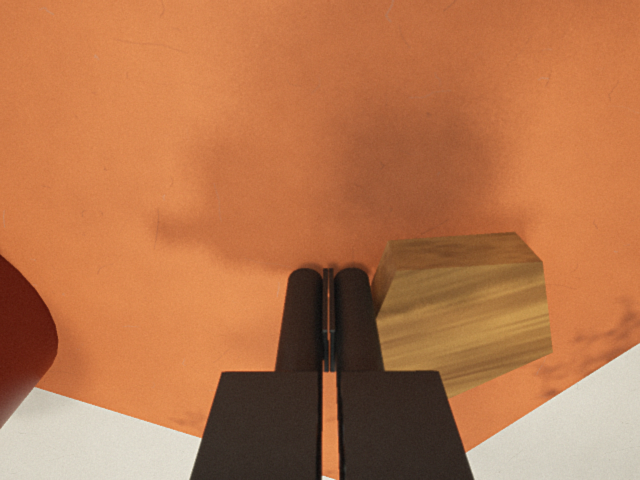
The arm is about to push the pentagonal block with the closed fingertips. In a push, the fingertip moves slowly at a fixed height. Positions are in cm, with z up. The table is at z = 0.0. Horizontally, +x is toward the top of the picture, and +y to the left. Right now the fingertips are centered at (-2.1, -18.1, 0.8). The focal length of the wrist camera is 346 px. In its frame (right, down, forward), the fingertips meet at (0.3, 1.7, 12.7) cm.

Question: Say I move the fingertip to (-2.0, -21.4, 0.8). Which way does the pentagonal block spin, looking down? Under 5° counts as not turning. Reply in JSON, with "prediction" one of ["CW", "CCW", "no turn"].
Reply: {"prediction": "CW"}

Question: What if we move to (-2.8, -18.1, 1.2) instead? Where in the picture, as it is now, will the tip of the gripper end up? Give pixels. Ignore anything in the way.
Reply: (328, 311)
